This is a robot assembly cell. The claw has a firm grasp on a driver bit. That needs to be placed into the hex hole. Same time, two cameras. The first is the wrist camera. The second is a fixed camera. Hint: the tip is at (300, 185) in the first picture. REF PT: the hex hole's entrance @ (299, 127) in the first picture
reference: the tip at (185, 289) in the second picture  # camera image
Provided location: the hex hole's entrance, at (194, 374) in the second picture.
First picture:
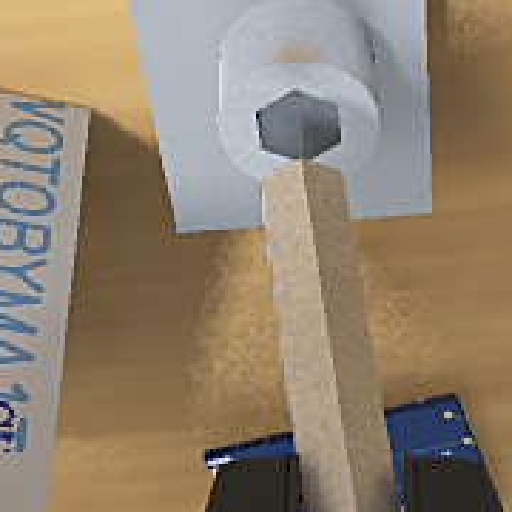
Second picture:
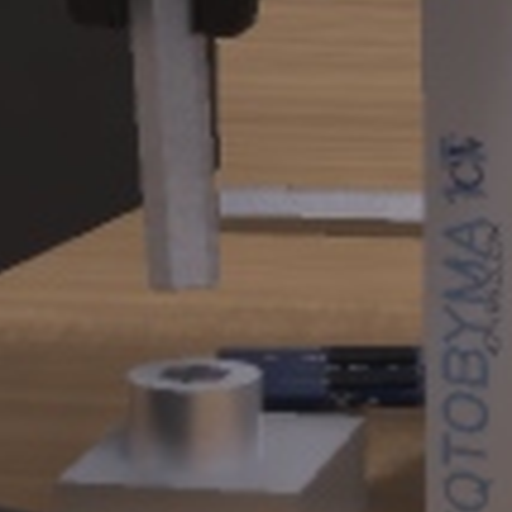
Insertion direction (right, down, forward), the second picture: [-0.02, 0.96, 0.29]
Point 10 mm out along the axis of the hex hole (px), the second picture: (192, 291)

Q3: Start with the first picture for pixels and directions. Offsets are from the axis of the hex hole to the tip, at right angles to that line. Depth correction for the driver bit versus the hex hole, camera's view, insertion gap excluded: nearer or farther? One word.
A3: farther

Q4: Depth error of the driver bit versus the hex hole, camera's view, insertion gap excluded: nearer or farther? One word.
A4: nearer
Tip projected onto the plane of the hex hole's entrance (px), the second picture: (188, 378)
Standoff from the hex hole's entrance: 10.8 mm
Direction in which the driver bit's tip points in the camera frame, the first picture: [-0.13, -0.86, 0.49]
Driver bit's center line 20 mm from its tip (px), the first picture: (329, 371)
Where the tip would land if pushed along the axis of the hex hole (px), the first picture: (298, 108)

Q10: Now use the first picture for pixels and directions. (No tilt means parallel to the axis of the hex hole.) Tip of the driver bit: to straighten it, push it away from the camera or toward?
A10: Away

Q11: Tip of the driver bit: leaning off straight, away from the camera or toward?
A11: Toward
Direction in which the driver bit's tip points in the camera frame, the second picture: [0.05, 0.99, 0.12]

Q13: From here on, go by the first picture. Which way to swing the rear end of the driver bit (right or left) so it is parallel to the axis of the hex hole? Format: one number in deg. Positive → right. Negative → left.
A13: -6
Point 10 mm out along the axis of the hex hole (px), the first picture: (301, 197)

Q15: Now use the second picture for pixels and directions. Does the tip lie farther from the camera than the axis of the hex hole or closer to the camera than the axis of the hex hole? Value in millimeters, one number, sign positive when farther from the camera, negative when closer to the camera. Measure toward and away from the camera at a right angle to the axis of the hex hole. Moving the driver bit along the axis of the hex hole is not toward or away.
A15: -2.1

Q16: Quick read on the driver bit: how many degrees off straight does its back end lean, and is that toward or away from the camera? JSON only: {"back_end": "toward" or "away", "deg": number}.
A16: {"back_end": "away", "deg": 11}

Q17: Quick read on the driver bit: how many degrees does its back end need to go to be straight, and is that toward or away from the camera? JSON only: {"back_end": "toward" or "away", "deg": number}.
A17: {"back_end": "toward", "deg": 11}
